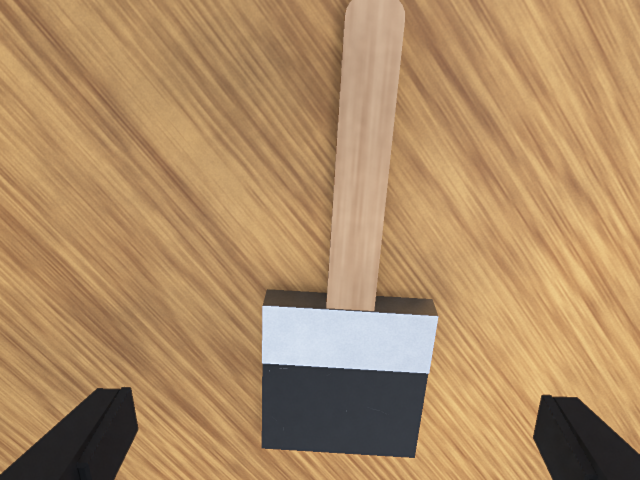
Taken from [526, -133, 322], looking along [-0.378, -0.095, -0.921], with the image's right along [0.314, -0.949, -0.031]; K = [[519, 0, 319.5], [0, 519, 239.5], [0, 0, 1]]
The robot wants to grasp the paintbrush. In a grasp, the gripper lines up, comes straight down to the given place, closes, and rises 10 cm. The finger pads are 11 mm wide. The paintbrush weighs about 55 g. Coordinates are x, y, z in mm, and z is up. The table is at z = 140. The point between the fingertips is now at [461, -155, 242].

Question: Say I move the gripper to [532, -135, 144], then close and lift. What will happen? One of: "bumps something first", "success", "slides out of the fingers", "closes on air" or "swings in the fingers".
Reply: success

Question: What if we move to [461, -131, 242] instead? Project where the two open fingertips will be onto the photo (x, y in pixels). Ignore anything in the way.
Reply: [10, 373] and [417, 380]

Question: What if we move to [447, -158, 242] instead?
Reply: [136, 461] and [515, 470]
